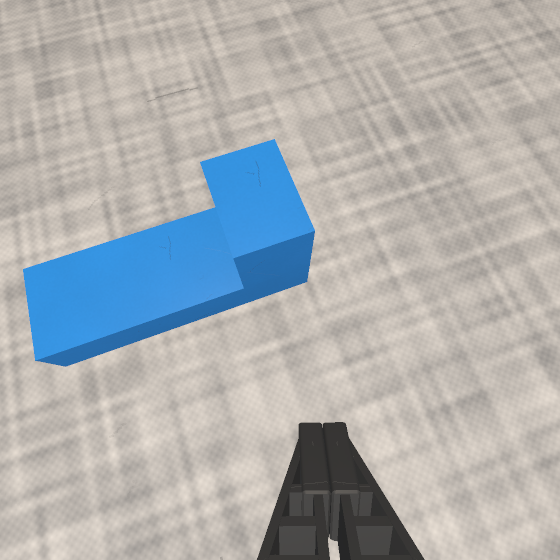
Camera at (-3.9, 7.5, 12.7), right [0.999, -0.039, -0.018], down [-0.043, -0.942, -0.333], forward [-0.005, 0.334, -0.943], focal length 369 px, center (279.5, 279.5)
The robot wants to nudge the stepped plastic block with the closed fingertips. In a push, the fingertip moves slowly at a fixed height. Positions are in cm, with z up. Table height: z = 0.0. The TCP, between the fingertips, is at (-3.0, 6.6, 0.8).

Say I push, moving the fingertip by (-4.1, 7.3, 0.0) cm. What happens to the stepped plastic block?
It slides, and turns counterclockwise by about 30° (seen from above).
